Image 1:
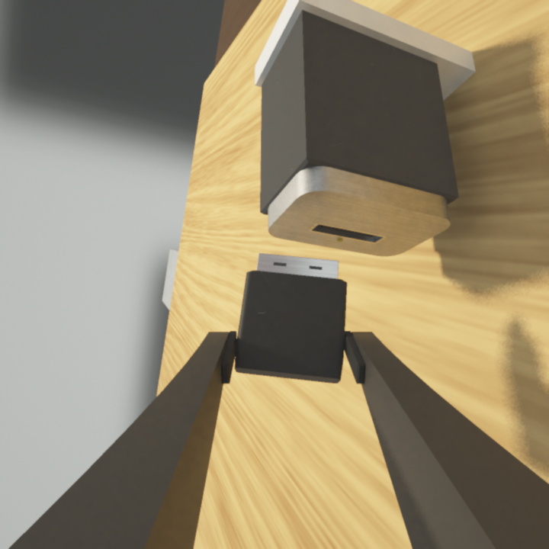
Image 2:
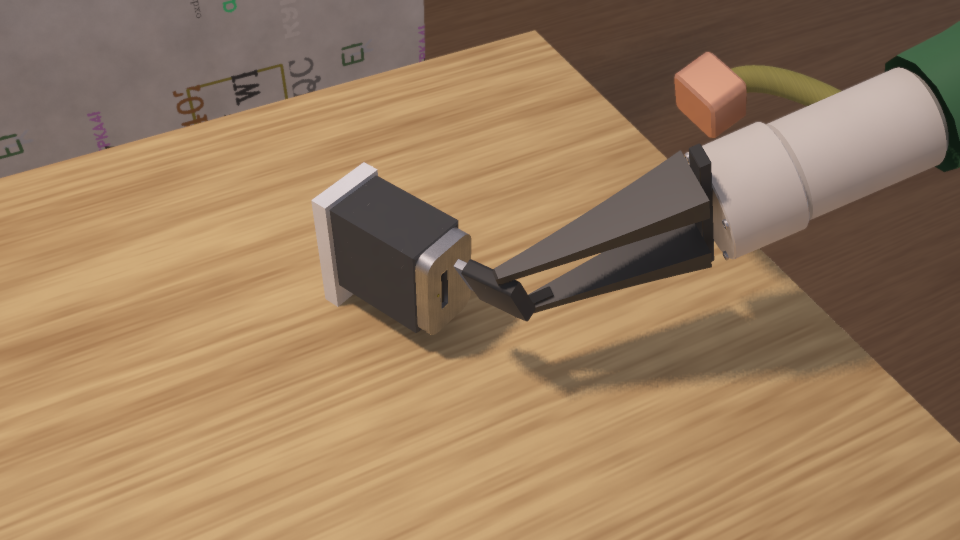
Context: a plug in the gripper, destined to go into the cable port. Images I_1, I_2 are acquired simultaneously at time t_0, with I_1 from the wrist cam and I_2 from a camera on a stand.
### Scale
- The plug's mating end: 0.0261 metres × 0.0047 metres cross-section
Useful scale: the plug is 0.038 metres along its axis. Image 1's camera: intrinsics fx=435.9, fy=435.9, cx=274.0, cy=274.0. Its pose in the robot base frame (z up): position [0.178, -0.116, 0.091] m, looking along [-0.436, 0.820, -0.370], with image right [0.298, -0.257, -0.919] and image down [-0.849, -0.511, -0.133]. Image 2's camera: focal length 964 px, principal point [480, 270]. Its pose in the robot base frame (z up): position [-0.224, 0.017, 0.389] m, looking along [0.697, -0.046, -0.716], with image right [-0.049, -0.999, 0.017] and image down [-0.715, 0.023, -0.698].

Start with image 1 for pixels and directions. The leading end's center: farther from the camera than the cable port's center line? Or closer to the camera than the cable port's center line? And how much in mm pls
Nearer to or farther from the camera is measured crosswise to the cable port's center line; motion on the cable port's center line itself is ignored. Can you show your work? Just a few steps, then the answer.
Image 1: leading end at [298, 259], cable port at [348, 233]
Image 2: leading end at [463, 274], cable port at [444, 289]
Let g be the gap along the axis, d the offset away from image 1's camera, and s the offset to the right in image 1
s ≈ -17.3 mm
In image 1 it looks 7.1 mm out along the axis: 0.91 g + 0.42 d + 0.03 s = 7.1
In image 2 it looks -11.9 mm across the axis (down is positive): 1.0 d + 0.09 s = -11.9
Solving: g = 13.1 mm, d = -10.3 mm
=> 10.3 mm closer
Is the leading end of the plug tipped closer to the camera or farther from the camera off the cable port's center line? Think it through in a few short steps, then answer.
Leading end at [298, 259]
30 mm back along its center line: [289, 349]
If it were straight, that would be at [300, 350]
The difference has a component of 1.1 px closer to the camera
At about 0.63 px/mm, that's 1.1 / 0.63 = 1.7 mm
Its back end leans asin(1.7 / 30) = 3° that way, so its leading end points farther from the camera
=> farther
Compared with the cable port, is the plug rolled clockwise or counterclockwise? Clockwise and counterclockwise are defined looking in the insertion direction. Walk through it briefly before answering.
Across its leading end, its midline runs from [258, 255] to [338, 263]
Matched to the cable port, that would run from [261, 249] to [332, 269]
So it's rolled about 23° counterclockwise
=> counterclockwise
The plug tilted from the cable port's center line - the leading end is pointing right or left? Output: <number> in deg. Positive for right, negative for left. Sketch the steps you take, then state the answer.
Leading end at [298, 259]
30 mm back along its center line: [289, 349]
If it were straight, that would be at [300, 350]
The difference has a component of 10.0 px left
At about 3.28 px/mm, that's 10.0 / 3.28 = 3.0 mm
Its back end leans asin(3.0 / 30) = 6° that way, so its leading end points right
=> 6
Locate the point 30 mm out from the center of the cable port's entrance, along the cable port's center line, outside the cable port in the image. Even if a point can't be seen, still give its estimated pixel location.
[353, 315]
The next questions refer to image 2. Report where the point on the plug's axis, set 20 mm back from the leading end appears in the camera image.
[494, 288]
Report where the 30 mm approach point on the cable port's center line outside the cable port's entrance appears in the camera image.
[488, 315]
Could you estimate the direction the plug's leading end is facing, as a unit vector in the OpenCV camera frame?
[-0.79, -0.36, 0.50]
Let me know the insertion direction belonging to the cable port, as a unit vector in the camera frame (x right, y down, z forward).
[-0.79, -0.45, 0.42]
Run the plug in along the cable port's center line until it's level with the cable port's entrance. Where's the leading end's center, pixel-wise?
[444, 263]
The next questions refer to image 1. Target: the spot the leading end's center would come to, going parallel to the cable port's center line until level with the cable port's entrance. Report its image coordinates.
[297, 223]
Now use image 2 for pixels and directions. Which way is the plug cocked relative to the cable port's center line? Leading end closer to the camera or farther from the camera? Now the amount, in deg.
5 deg farther
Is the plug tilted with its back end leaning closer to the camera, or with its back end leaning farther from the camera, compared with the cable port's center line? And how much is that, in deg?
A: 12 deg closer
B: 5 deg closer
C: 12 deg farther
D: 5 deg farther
B
